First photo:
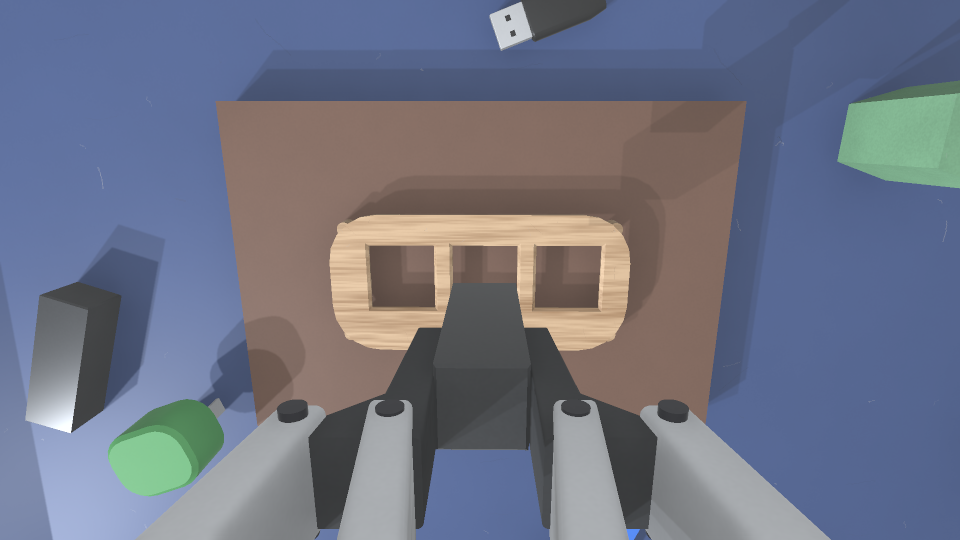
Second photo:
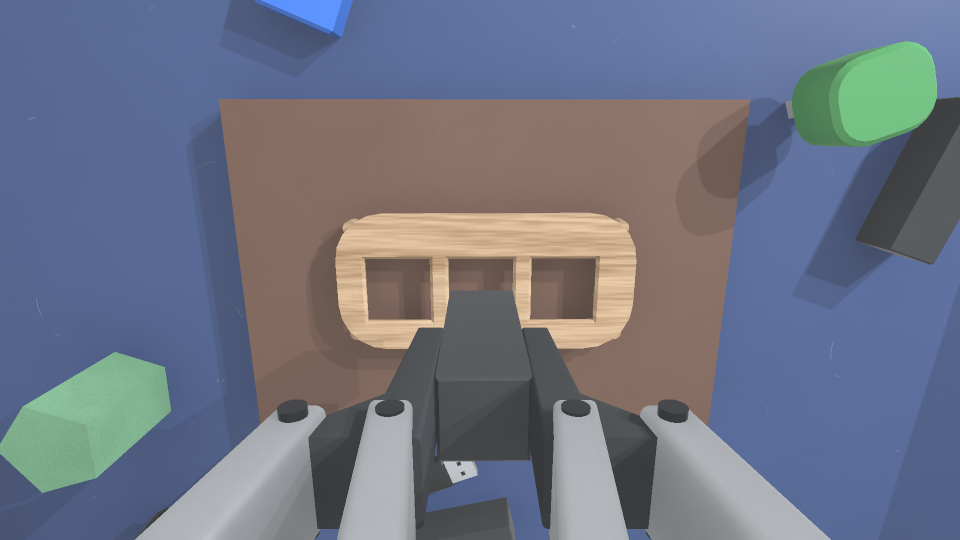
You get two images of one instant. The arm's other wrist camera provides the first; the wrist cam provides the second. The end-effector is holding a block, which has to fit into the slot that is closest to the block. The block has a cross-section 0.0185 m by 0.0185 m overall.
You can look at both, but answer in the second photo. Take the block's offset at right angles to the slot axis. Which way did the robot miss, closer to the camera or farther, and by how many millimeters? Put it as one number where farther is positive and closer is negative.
-1.3 mm
